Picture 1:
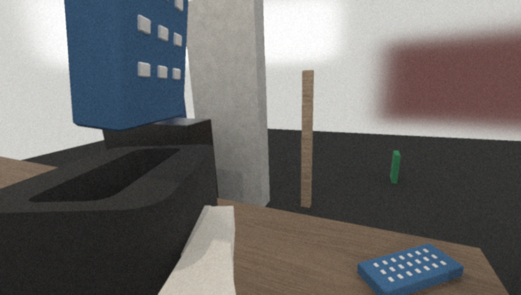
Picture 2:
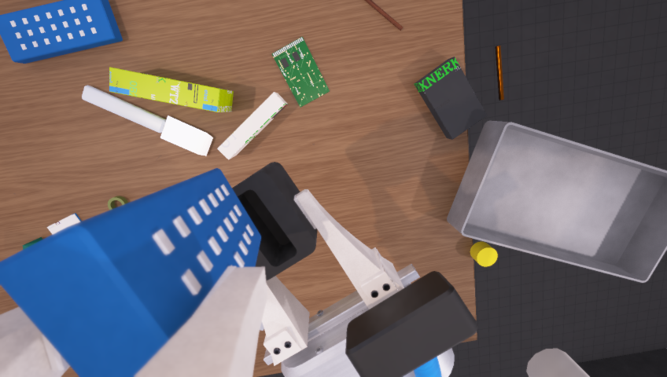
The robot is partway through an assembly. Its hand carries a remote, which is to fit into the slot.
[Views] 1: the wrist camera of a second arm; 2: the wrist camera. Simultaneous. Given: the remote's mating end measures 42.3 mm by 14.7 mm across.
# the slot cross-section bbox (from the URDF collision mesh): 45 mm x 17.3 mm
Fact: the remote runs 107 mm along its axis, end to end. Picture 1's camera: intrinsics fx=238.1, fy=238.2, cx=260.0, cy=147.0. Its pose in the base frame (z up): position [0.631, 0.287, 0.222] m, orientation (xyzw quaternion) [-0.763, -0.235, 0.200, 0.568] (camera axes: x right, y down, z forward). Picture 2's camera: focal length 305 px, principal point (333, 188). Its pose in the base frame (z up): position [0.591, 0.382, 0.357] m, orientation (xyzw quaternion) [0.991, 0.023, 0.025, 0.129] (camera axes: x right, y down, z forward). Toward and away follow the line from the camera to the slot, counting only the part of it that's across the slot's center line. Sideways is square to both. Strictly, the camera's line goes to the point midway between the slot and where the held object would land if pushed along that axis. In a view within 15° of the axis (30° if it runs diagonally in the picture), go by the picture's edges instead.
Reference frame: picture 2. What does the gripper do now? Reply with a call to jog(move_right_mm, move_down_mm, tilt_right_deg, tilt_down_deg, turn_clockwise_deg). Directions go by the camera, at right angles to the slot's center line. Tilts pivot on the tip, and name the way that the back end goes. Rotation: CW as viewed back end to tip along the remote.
jog(14.3, 14.1, -8, 3, -6)

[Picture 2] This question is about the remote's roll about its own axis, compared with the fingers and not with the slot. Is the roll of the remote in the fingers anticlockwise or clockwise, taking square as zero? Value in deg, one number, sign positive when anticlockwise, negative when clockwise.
26
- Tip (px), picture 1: (140, 119)
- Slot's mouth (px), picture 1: (127, 166)
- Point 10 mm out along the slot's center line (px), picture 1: (121, 131)
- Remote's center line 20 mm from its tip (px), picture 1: (140, 60)
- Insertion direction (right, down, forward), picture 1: [0.03, 0.97, 0.22]
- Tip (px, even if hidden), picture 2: (228, 210)
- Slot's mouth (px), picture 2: (263, 229)
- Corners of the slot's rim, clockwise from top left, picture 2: (225, 204), (251, 187), (299, 253), (273, 268)
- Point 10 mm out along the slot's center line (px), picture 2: (259, 235)
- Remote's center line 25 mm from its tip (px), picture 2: (218, 223)
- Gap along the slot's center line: 11.3 mm
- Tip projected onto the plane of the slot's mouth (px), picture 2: (235, 204)
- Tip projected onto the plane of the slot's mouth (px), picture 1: (145, 150)
